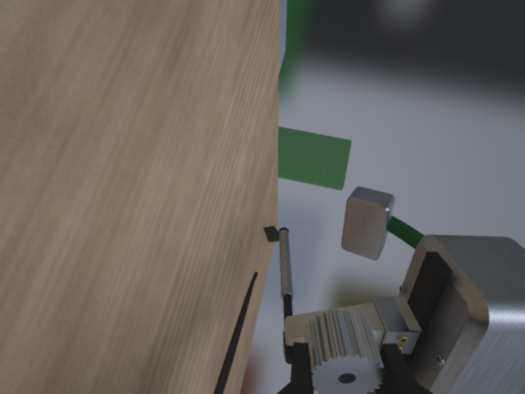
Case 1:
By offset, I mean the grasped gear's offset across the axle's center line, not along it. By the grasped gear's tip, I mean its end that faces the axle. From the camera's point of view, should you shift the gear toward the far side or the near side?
The far side
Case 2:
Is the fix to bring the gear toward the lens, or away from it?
Away from the lens, 25.1 mm.
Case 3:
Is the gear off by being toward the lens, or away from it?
Toward the lens, 25.1 mm.
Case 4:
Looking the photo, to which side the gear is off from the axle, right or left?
Right
